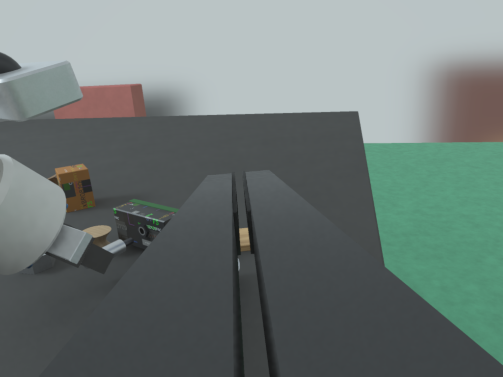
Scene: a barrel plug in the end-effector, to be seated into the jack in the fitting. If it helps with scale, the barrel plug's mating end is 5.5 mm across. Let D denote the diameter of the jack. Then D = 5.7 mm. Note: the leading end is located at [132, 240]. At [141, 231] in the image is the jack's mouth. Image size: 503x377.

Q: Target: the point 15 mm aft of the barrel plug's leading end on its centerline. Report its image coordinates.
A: [117, 247]

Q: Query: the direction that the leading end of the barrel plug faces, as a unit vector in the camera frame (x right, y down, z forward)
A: [0.53, -0.30, 0.80]

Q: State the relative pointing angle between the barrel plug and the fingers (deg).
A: 46.6

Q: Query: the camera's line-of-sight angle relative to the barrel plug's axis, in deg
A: 56.2

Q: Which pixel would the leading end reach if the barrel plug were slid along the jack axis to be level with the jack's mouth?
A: [142, 235]

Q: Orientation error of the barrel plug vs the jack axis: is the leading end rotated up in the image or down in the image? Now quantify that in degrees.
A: 1.1 deg up

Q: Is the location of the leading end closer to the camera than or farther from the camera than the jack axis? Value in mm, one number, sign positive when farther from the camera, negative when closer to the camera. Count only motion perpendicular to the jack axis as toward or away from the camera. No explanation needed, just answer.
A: 2.3

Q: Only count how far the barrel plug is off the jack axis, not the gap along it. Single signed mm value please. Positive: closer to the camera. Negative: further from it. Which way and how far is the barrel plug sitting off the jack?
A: -2.3

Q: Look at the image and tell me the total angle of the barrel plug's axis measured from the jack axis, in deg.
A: 2.5
